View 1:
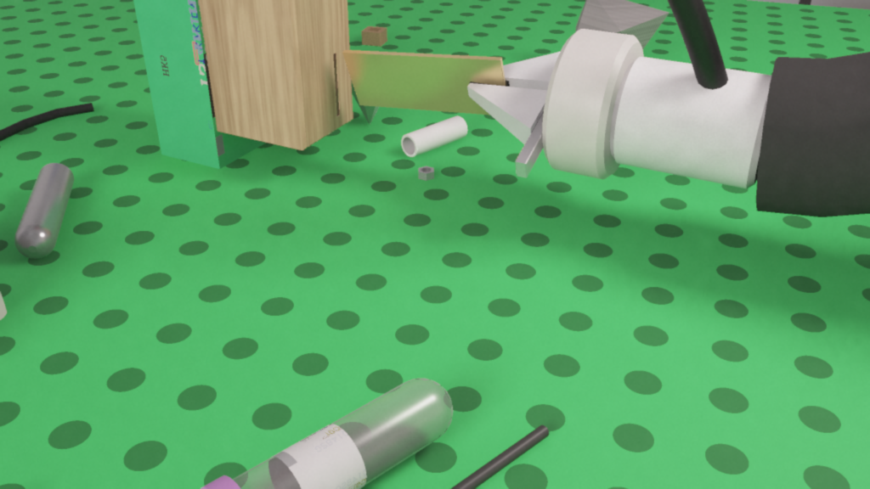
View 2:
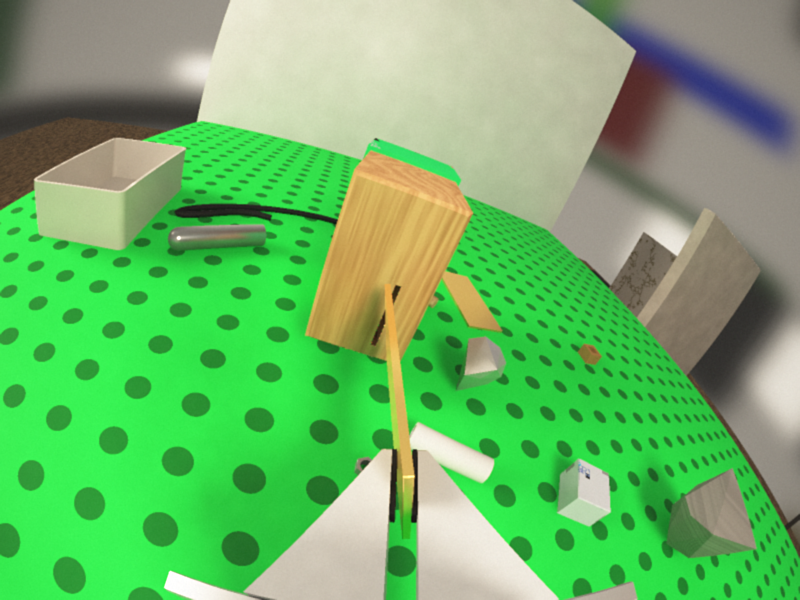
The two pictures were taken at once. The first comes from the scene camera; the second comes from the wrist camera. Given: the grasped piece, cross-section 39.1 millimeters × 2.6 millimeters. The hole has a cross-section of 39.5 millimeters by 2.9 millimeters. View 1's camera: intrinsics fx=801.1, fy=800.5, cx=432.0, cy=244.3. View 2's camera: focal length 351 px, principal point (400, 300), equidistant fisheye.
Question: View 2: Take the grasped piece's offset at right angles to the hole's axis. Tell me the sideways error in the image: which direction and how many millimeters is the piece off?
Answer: Right, 1.7 mm
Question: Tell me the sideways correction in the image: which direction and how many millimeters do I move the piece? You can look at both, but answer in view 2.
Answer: Left, 1.7 mm
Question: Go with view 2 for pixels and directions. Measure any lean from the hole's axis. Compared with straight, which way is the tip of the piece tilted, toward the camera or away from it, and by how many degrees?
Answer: Away from the camera, 3°
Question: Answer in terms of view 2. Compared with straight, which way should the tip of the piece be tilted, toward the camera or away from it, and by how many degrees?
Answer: Toward the camera, 3°
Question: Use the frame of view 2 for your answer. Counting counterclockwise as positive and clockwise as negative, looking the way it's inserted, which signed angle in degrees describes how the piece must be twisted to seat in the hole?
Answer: -20°
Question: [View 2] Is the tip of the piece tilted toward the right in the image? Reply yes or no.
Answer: no
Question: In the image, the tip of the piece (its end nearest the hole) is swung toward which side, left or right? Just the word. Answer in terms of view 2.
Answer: left
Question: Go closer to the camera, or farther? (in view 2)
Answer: Farther.
